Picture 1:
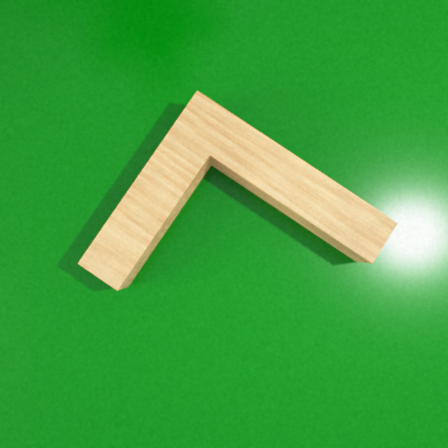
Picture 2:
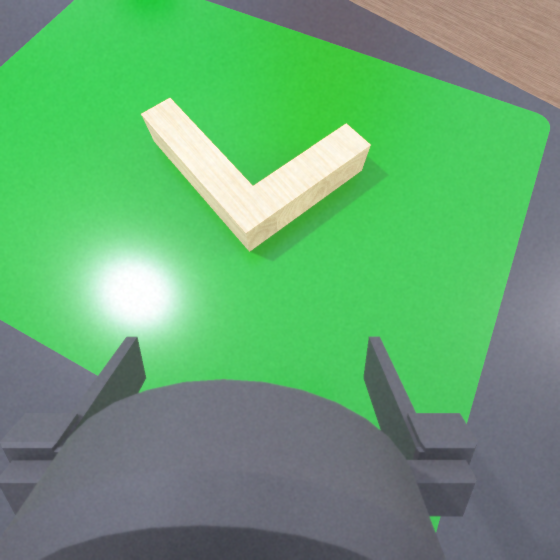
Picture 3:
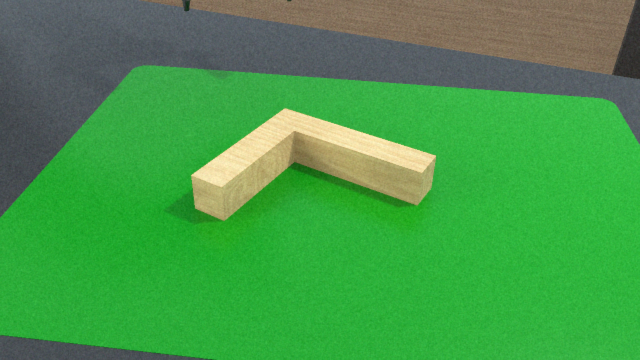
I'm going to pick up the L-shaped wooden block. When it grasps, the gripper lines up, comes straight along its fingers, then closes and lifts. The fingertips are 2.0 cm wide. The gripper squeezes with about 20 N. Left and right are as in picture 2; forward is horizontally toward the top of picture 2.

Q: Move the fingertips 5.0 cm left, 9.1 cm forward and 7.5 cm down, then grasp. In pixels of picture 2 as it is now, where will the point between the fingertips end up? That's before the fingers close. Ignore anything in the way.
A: (194, 238)

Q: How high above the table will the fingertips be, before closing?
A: 1.5 cm

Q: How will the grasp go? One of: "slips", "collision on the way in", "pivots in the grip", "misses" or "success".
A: collision on the way in

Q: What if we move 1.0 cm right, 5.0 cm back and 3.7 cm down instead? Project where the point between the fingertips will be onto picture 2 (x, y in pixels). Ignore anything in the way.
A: (279, 480)

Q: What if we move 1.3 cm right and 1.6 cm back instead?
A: (286, 398)
